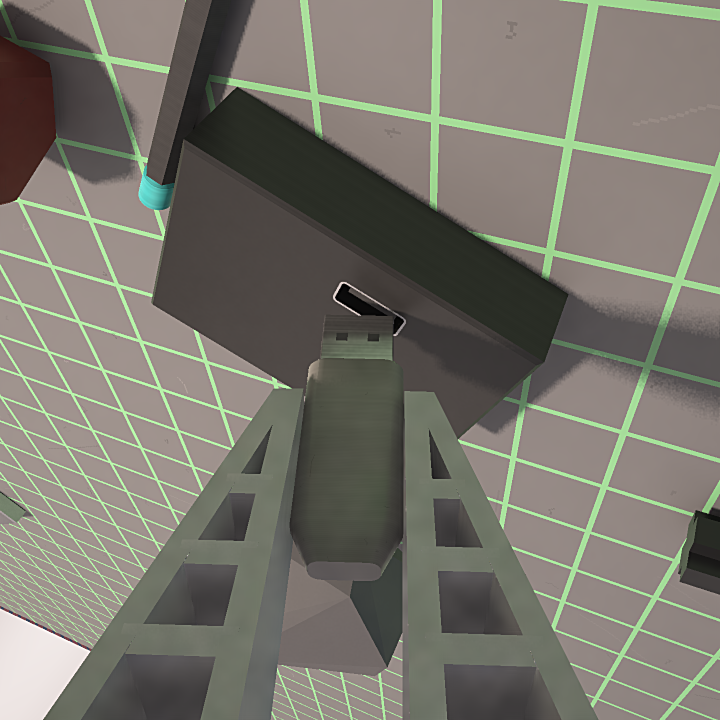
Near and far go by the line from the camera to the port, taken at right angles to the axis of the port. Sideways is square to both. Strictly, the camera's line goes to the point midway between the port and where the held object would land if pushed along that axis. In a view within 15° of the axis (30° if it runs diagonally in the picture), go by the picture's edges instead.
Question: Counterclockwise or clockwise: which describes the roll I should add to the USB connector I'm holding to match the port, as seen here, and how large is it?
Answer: Clockwise, 23.0°.
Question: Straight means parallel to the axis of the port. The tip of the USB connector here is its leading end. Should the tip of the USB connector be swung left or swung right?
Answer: It should be swung right.
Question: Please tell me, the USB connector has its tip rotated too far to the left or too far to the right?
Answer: Too far to the left.
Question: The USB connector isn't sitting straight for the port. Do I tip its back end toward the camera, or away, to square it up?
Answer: Away
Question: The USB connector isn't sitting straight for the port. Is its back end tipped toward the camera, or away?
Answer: Toward
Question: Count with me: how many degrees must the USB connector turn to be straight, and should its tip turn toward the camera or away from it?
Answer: 12.2 degrees, toward the camera.
